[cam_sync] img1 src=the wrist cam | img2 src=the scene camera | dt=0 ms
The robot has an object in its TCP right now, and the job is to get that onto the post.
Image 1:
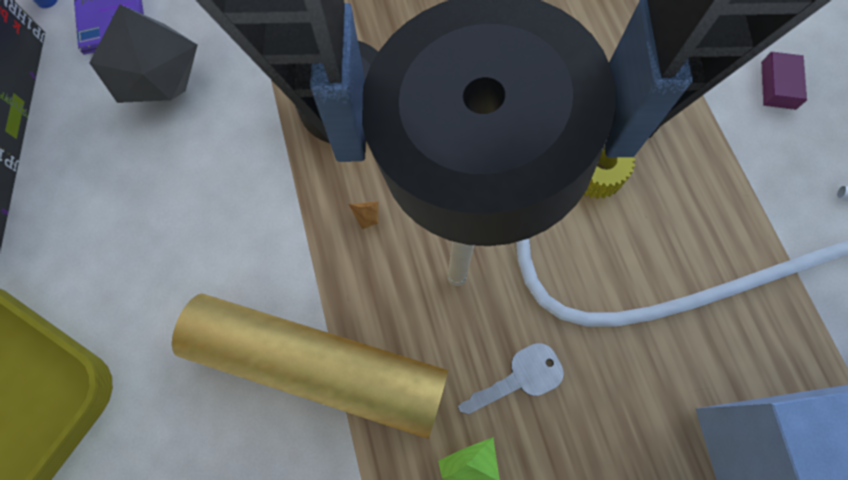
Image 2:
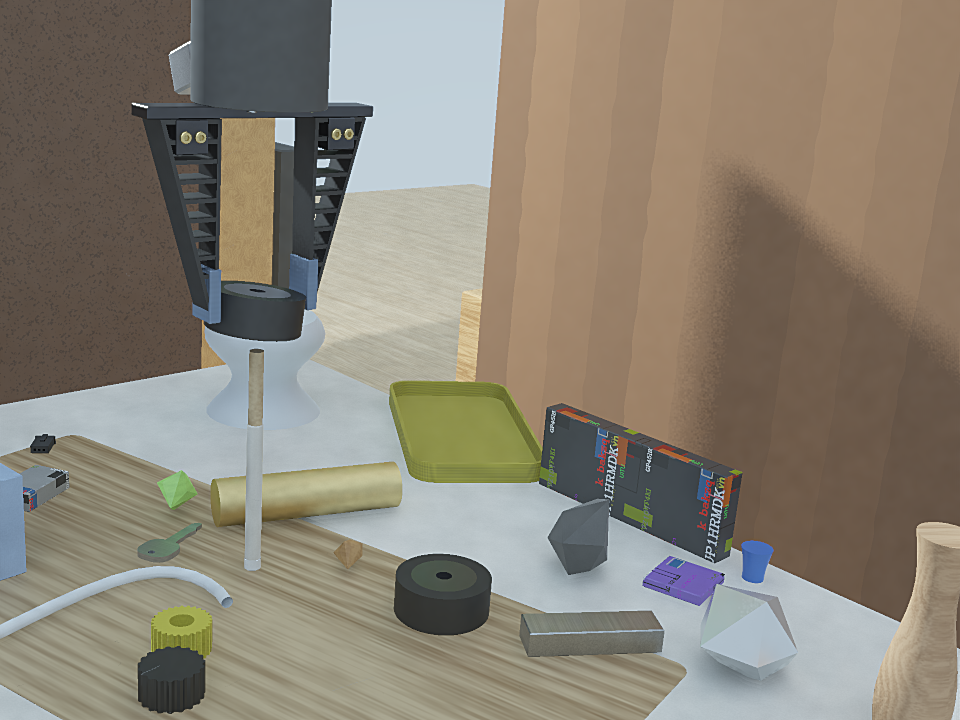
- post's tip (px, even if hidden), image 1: [481, 149]
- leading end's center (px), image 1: [486, 145]
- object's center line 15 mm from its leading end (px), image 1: [484, 112]
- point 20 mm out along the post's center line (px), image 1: [489, 108]
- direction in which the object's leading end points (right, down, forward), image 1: [0.14, 0.31, 0.94]
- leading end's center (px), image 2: [252, 330]
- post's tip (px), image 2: [256, 350]
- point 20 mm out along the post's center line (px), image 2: [257, 315]
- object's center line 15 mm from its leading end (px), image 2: [255, 303]
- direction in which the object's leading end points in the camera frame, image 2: [-0.16, 0.97, 0.20]
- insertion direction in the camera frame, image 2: [-0.08, 0.95, 0.30]
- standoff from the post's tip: 10.6 mm
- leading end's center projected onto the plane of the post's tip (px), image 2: [252, 348]
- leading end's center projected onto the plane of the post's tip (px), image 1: [482, 164]
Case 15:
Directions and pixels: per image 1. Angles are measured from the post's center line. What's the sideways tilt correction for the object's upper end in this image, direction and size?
Right, 7°
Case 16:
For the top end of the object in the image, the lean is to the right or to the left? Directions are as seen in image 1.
left
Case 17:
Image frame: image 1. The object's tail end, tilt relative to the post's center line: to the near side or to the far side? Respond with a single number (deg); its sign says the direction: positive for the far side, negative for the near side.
-2
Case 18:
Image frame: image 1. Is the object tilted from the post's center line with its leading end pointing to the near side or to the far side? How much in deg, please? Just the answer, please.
2° to the far side
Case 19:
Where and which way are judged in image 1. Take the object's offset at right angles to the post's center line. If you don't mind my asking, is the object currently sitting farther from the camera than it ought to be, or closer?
closer
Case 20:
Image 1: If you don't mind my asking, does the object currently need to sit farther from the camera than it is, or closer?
farther
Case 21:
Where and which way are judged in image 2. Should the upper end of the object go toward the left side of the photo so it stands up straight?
Yes
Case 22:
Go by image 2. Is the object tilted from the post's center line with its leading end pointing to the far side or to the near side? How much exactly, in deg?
4° to the near side
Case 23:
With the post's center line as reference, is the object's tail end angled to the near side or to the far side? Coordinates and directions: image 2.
far side
